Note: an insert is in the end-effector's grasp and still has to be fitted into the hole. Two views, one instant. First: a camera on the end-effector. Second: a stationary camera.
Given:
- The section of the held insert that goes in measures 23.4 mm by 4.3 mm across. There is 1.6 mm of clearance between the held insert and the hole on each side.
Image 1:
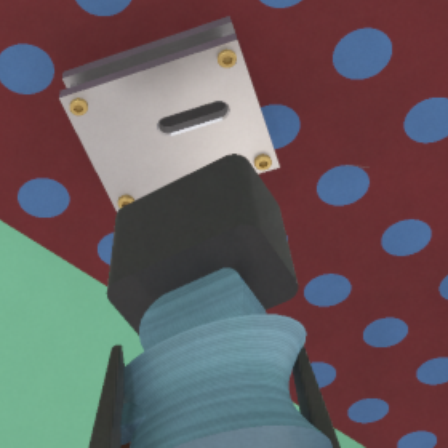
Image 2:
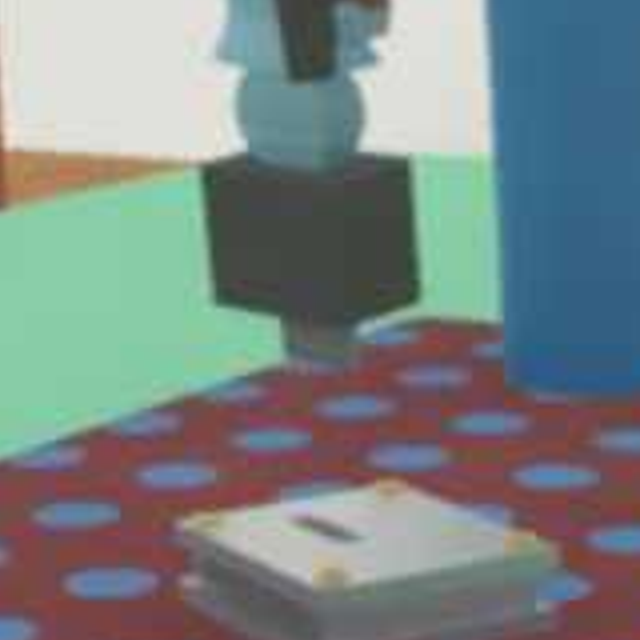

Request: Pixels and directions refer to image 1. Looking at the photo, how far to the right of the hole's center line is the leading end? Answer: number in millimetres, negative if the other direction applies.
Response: -3
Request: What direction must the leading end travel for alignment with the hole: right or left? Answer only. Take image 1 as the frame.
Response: right
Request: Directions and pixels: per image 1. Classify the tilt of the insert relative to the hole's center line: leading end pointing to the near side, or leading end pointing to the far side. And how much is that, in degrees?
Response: far side, 5°
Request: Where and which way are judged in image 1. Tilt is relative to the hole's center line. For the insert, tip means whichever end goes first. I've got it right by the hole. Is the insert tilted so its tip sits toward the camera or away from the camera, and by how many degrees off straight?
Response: Tip away from the camera, 5°
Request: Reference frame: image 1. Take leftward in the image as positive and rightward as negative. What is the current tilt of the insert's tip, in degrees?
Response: -3°
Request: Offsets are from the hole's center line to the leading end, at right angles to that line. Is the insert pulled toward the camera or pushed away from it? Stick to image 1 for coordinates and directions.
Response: pulled
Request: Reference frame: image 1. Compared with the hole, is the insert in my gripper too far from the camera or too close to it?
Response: It's too close to the camera.
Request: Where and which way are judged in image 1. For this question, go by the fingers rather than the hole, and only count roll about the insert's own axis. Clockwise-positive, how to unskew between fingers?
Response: +28°
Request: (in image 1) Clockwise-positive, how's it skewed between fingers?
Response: -28°
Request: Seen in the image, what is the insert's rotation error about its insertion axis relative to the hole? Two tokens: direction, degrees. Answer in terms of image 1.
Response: anticlockwise 13
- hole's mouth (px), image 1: (193, 118)
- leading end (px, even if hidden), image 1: (195, 186)
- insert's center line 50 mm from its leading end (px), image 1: (201, 306)
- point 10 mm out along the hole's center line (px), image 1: (195, 134)
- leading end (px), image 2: (321, 361)
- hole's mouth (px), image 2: (326, 527)
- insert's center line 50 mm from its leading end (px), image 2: (302, 140)
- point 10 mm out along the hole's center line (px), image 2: (325, 485)
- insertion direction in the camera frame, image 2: [0.03, 0.96, 0.29]
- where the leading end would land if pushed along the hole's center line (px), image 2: (325, 531)
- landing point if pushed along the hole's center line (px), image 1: (185, 117)
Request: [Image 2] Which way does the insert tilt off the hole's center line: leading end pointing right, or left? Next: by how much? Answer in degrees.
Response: right, 4°
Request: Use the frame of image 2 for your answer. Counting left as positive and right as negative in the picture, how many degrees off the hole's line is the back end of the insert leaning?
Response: 4°
